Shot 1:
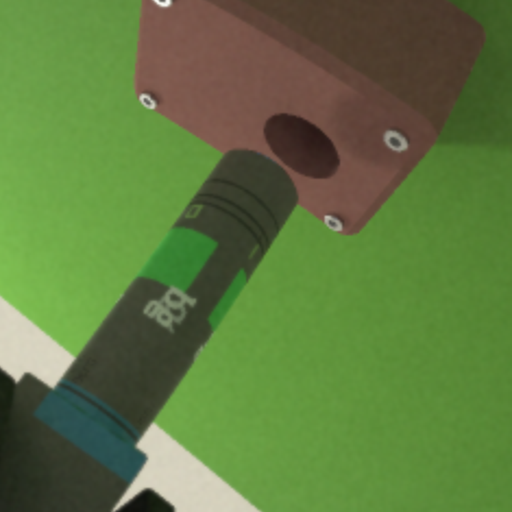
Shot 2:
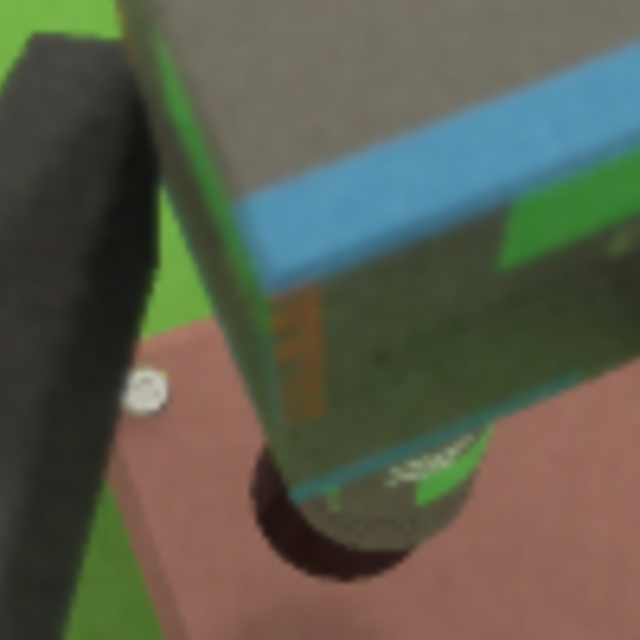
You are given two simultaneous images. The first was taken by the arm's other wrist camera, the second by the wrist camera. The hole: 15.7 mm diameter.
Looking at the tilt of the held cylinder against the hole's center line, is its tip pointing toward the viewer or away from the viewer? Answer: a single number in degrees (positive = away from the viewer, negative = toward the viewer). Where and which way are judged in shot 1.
0

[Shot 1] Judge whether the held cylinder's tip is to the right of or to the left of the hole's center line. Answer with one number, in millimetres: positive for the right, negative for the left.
-2.6

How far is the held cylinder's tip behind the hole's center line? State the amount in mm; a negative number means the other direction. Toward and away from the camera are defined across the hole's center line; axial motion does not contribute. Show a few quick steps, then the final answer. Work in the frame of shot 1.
Shot 1: tip at [261, 178], hole at [301, 147]
Shot 2: tip at [380, 459], hole at [343, 490]
Let g be the gap along the axis, d the offset away from shot 1's camera, and s the offset to the right in shot 1
s ≈ -2.6 mm
In shot 1 it looks 8.6 mm out along the axis: 0.81 g + 0.59 d + 0.01 s = 8.6
In shot 2 it looks 2.9 mm out along the axis: 0.21 g + 0.9 d - 0.38 s = 2.9
Solving: g = 11.0 mm, d = -0.4 mm
Answer: -0.4

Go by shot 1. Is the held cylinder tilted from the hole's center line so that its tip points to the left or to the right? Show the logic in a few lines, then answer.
Tip at [261, 178]
50 mm back along its center line: [97, 413]
If it were straight, that would be at [89, 408]
The difference has a component of 9.1 px to the right
At about 6.57 px/mm, that's 9.1 / 6.57 = 1.4 mm
Its rear end leans asin(1.4 / 50) = 2° that way, so its tip points to the left
Answer: left
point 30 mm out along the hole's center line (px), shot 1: [215, 268]
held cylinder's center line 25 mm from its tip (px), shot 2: [387, 383]
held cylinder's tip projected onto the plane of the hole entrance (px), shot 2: [375, 487]
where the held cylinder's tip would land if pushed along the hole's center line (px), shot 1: [290, 137]

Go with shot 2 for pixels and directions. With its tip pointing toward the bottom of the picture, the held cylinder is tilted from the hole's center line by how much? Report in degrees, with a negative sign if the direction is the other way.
-1
